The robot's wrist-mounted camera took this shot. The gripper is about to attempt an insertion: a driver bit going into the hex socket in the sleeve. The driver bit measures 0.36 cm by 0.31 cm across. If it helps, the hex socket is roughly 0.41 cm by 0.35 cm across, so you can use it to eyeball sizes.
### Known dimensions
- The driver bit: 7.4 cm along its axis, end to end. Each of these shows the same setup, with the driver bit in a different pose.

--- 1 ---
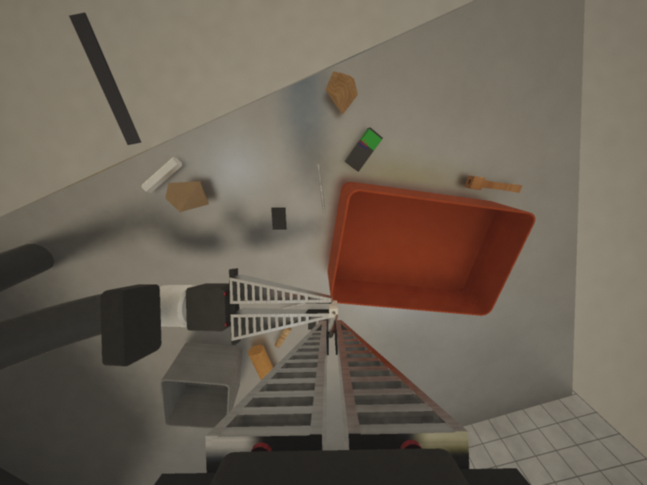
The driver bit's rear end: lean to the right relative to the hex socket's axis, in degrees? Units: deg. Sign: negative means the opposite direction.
-4.5
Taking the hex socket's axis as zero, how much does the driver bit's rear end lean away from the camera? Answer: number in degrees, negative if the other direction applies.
-7.8
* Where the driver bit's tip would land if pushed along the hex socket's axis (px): (336, 313)
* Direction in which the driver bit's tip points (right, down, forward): [0.11, 0.13, 0.98]

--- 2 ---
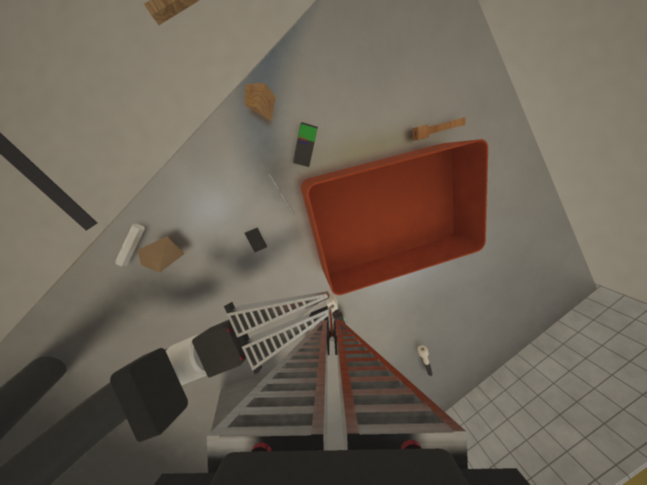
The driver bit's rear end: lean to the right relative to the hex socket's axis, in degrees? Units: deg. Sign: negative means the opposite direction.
+0.6
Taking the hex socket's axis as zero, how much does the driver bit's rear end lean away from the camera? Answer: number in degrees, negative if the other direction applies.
-0.2
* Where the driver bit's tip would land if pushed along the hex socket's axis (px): (329, 305)
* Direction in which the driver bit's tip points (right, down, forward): [0.01, 0.00, 1.00]

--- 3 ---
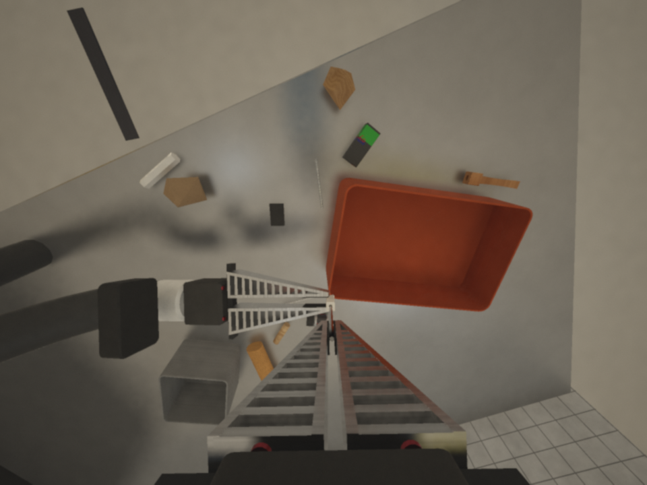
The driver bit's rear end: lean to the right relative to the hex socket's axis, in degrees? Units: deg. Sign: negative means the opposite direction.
0.0
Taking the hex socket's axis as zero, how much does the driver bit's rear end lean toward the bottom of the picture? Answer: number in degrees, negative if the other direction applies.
0.0
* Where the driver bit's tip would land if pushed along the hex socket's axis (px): (330, 306)
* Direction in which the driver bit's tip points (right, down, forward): [0.02, 0.01, 1.00]

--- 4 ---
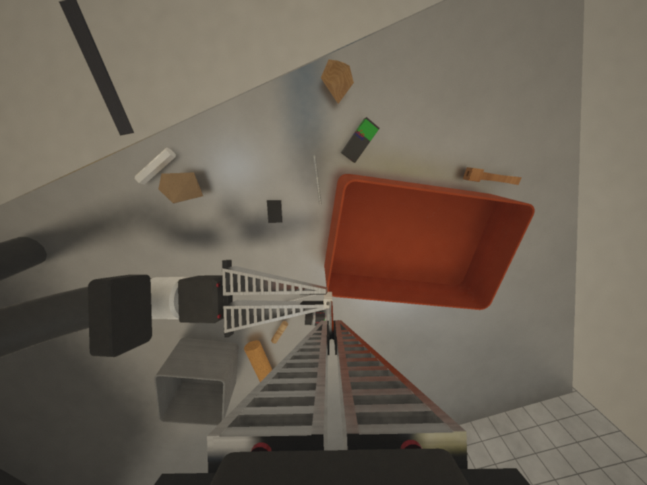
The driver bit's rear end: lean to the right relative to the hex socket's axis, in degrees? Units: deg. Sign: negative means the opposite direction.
-0.2
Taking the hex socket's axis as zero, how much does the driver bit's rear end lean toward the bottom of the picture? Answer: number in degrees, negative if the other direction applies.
+5.7
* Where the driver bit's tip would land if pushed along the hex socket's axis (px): (330, 302)
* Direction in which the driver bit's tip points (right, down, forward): [0.02, -0.09, 1.00]
